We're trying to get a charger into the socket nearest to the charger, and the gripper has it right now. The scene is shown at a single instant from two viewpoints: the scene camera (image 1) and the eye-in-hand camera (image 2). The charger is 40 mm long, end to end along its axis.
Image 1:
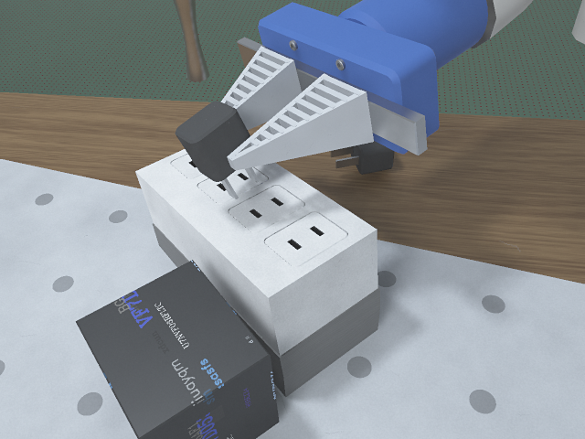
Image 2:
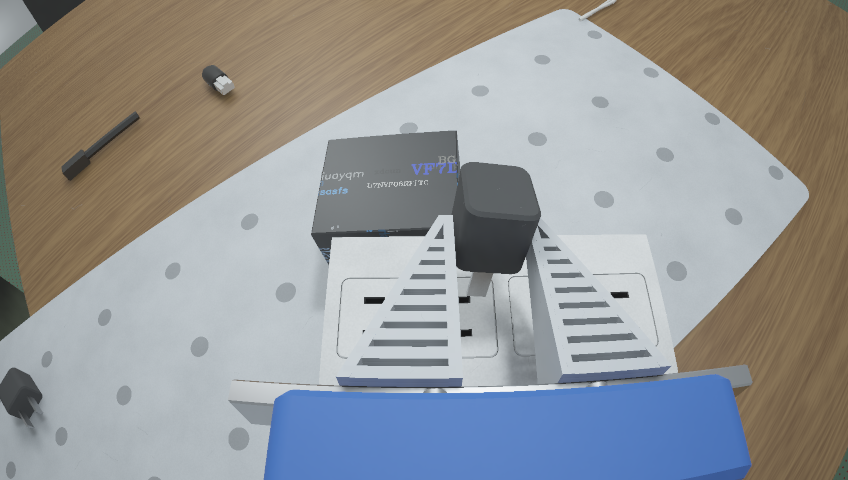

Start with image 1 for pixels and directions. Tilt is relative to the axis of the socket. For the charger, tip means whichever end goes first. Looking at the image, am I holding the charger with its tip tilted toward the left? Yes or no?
No
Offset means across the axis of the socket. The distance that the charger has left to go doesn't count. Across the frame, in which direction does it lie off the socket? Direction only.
left
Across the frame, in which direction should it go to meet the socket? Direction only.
right
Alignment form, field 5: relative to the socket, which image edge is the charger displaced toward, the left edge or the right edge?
Left edge
